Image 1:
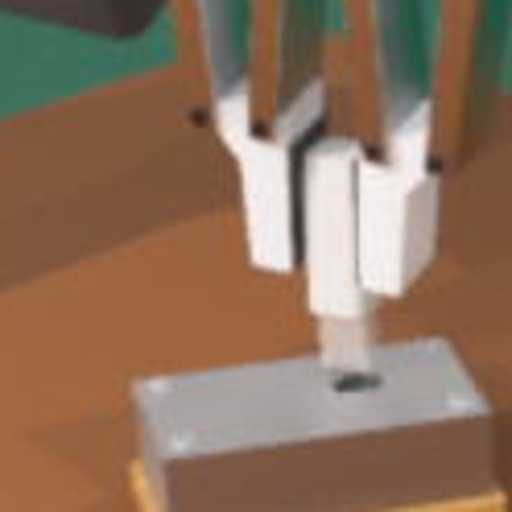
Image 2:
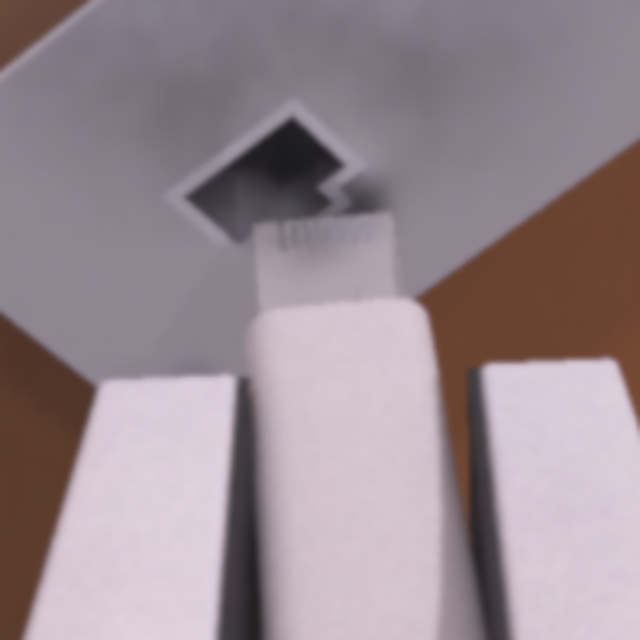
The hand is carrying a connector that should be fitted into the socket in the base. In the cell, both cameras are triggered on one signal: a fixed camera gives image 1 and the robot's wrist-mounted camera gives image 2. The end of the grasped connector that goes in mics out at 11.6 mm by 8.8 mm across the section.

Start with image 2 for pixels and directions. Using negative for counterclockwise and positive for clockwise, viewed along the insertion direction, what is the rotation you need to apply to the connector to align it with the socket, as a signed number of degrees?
-37.8°
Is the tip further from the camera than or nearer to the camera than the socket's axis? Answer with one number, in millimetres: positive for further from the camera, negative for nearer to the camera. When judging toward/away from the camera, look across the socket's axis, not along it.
6.0
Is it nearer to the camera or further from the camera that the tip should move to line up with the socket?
nearer
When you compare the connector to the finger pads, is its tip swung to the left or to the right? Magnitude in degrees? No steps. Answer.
4.5 degrees left
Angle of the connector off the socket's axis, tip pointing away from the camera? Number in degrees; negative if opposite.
0.0
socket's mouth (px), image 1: (358, 384)
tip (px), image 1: (350, 363)
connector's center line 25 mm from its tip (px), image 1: (345, 265)
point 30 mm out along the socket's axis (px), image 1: (352, 266)
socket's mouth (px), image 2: (265, 181)
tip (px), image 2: (324, 247)
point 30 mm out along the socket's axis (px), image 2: (286, 438)
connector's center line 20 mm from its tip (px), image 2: (344, 415)
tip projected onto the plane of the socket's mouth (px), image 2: (322, 231)
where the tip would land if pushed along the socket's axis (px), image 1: (351, 371)
